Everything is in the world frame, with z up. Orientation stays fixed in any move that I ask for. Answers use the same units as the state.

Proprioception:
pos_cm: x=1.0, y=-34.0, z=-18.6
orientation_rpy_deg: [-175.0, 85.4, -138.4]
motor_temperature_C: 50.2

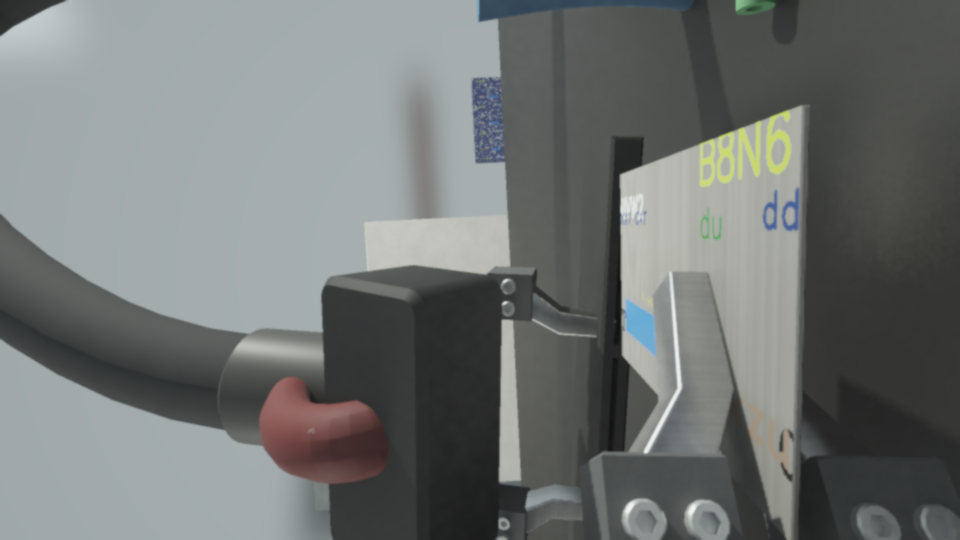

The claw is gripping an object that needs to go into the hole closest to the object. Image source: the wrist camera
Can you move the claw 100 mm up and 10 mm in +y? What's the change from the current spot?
x=0.0, y=1.0, z=10.0
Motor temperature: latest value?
50.2 C
